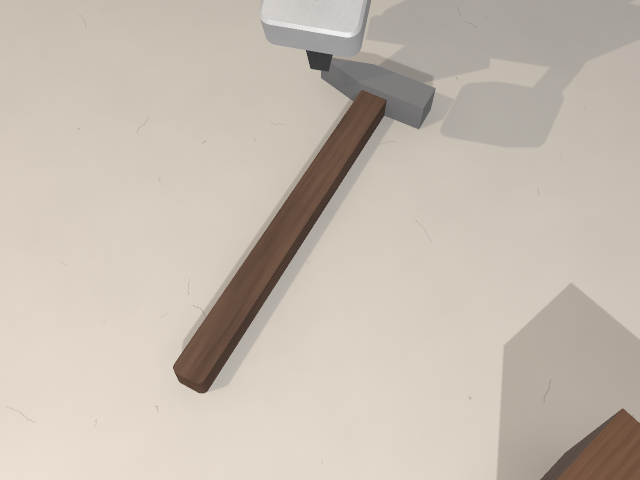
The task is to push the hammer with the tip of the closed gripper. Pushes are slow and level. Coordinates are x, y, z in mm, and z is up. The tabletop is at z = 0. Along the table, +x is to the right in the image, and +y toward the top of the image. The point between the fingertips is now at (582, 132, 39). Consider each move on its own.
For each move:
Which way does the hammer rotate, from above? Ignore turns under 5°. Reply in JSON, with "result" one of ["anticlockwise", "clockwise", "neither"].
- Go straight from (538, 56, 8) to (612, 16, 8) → {"result": "anticlockwise"}
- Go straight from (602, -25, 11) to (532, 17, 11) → {"result": "clockwise"}
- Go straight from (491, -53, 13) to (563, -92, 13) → {"result": "anticlockwise"}
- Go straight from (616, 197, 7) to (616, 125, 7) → {"result": "neither"}
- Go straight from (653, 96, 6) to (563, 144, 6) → {"result": "clockwise"}
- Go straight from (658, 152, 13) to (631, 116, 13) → {"result": "clockwise"}
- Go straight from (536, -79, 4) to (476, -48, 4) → {"result": "clockwise"}
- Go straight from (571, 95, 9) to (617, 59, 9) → {"result": "anticlockwise"}
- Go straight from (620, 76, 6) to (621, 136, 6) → {"result": "neither"}
